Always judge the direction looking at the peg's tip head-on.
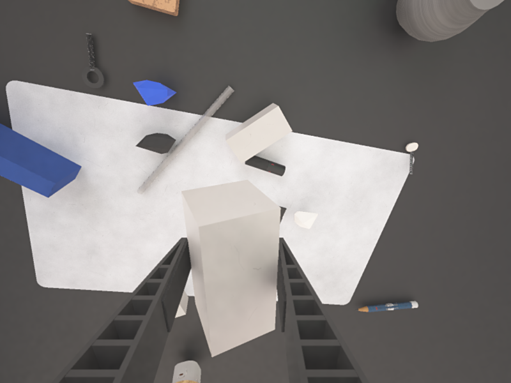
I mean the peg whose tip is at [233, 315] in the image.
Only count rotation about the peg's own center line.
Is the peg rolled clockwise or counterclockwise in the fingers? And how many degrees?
Clockwise, 25°
